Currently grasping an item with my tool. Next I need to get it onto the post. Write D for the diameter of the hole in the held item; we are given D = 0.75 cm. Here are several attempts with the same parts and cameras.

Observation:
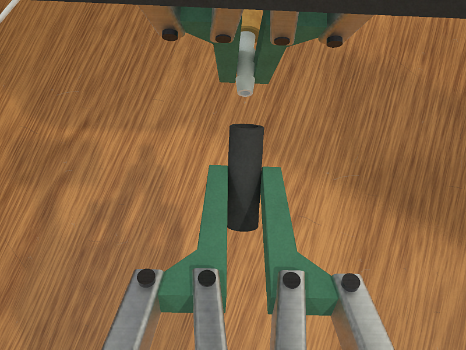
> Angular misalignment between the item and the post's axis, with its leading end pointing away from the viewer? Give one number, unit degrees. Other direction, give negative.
-31
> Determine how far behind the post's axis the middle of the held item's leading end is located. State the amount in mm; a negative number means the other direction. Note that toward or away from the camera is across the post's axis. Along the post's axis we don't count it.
-11.7
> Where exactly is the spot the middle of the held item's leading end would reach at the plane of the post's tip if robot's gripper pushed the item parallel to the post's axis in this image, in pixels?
x=247, y=76
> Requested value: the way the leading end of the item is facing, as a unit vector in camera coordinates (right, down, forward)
[0.04, -0.97, -0.25]

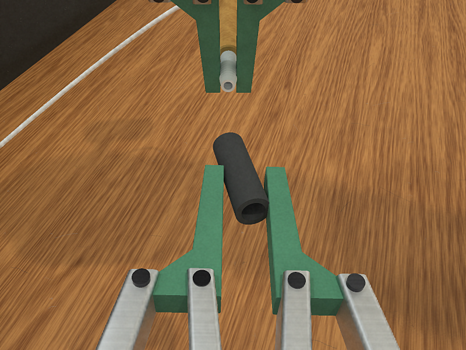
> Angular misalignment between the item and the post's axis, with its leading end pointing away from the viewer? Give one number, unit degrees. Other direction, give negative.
0
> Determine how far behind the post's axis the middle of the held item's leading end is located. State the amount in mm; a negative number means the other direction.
+9.1
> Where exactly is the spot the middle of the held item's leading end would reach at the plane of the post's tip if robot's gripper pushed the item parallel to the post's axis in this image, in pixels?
x=228, y=105
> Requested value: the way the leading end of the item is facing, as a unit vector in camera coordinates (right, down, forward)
[-0.24, -0.65, 0.72]

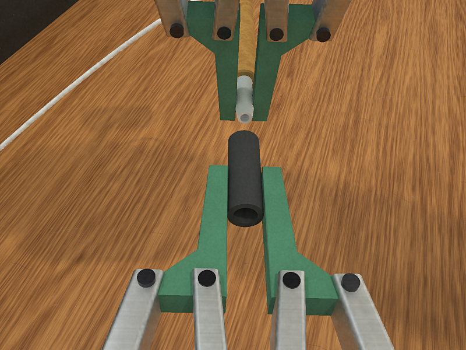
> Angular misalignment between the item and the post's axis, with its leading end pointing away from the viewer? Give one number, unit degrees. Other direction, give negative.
0
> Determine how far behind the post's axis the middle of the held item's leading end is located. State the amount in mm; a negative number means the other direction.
+1.2
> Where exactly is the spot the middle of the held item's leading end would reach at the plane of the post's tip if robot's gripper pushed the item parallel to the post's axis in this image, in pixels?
x=243, y=120
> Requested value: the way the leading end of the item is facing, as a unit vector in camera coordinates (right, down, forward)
[0.00, -0.71, 0.70]

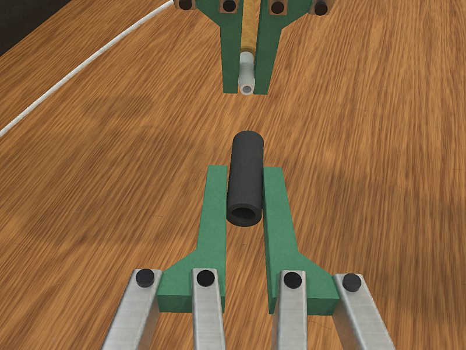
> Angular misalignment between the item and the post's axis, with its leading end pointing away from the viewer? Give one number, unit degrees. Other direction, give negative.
+1
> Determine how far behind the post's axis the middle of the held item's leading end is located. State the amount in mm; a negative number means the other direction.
+2.5
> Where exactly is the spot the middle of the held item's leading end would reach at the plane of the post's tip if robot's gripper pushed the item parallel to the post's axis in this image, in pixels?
x=246, y=94
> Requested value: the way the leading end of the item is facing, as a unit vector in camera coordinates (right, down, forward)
[0.07, -0.71, 0.70]
